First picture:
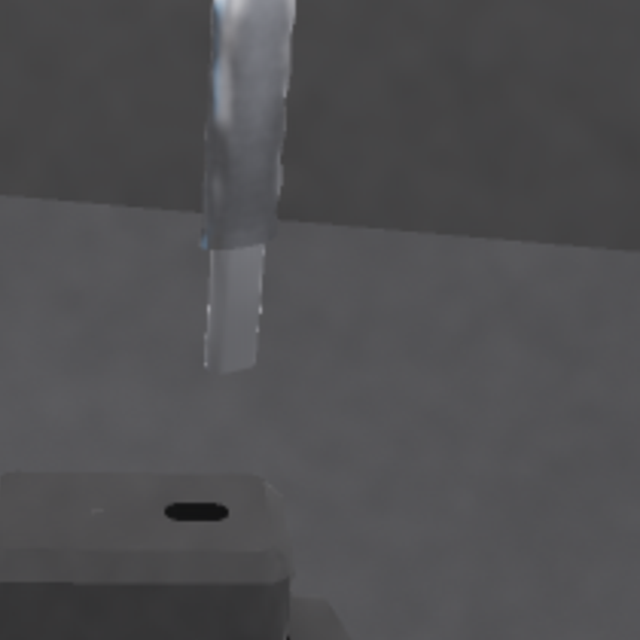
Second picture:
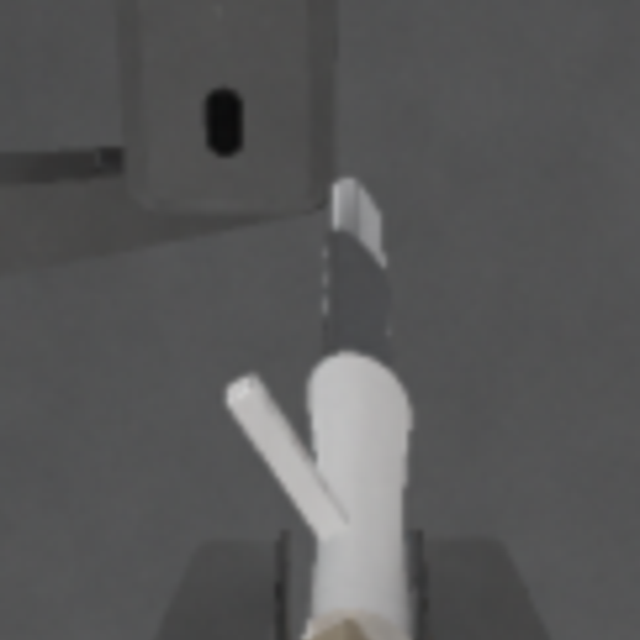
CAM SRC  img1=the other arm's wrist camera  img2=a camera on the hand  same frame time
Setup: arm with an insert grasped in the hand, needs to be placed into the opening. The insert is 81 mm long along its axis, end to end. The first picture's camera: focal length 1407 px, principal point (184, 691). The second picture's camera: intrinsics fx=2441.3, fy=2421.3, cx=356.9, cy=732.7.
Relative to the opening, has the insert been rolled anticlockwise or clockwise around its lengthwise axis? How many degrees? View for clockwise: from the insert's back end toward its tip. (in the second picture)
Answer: 29° anticlockwise
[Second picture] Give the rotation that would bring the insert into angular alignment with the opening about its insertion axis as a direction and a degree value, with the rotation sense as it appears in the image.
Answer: clockwise 29 deg
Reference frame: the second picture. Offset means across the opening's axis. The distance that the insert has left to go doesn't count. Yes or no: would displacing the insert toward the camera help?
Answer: Yes
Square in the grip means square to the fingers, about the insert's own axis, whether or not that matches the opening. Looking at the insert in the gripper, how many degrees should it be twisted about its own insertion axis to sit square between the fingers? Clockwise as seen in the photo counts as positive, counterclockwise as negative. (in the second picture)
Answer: 29°
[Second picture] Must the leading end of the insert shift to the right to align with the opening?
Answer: no
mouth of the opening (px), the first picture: (196, 512)
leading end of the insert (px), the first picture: (230, 365)
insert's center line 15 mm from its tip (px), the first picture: (241, 196)
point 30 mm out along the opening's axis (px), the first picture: (213, 161)
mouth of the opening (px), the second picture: (224, 122)
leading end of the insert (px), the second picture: (356, 206)
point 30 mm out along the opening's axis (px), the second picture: (206, 292)
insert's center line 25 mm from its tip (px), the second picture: (358, 361)
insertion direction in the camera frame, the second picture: [-0.01, -0.58, 0.81]
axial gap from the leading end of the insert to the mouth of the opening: 8.9 mm
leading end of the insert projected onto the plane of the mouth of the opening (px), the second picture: (356, 159)
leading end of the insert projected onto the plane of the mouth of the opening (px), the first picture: (225, 454)
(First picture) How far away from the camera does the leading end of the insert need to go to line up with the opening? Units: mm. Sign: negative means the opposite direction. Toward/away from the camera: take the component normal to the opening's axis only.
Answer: -10.2
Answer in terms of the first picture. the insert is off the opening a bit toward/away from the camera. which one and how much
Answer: away, 10.2 mm
